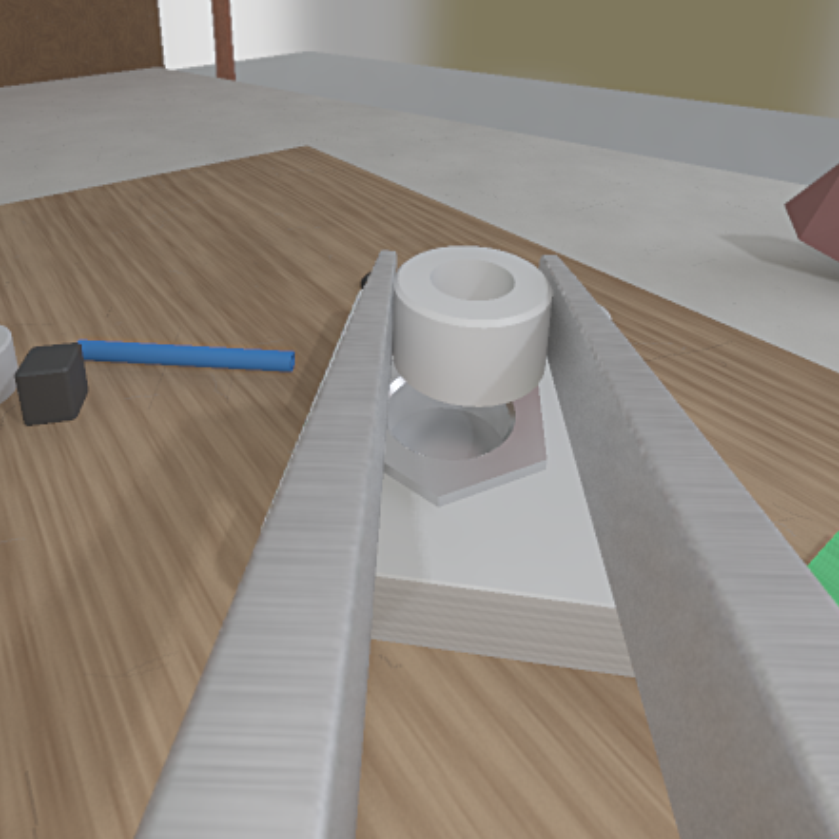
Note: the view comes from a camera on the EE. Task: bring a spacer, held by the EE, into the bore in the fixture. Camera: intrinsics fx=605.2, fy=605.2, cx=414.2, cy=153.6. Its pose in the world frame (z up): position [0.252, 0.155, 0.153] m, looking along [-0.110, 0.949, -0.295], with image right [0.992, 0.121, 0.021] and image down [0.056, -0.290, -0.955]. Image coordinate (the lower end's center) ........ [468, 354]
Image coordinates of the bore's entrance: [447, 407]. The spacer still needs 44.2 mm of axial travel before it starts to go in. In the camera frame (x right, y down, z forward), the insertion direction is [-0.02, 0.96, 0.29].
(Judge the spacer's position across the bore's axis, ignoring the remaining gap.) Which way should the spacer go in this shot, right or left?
It should go left.

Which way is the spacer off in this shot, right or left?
It's off to the right.

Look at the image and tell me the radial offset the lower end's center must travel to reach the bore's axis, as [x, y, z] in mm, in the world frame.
[-5.5, 34.7, 0.0]

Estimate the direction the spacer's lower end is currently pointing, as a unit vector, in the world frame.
[0.00, 0.00, -1.00]

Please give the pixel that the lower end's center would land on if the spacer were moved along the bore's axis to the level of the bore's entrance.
[459, 504]

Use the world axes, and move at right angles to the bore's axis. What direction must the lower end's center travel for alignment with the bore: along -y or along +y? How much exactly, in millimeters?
35 mm +y

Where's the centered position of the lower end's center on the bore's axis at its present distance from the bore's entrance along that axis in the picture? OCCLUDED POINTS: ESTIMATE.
[453, 279]

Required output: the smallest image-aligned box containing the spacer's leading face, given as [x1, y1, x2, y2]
[392, 312, 545, 406]

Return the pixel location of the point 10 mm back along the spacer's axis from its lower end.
[470, 316]

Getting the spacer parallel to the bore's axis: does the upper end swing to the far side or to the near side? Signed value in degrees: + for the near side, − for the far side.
0

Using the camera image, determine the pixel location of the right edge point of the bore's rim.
[510, 413]

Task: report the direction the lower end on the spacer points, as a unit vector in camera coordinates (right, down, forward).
[-0.02, 0.96, 0.29]

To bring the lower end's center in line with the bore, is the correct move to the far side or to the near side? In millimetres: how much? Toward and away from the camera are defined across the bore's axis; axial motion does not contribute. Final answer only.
35 mm to the far side

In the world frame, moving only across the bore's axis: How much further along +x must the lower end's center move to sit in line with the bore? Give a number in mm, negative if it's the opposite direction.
-5

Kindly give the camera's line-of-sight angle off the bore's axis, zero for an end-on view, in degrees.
50

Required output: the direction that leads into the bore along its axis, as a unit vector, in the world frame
[0.00, 0.00, -1.00]
